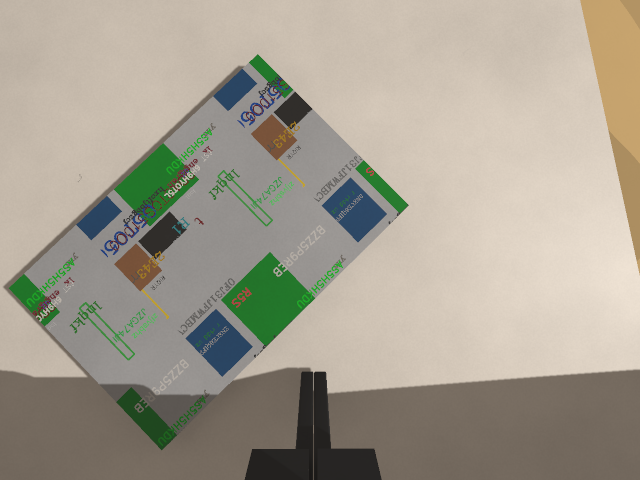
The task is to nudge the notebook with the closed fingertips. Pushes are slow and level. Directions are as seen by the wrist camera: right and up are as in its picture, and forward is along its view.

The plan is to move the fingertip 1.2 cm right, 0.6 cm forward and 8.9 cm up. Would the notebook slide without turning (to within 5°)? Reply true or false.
false

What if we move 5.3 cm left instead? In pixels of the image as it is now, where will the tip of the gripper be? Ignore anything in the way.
(180, 392)

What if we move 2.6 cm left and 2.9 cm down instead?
(249, 464)

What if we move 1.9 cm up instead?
(313, 344)
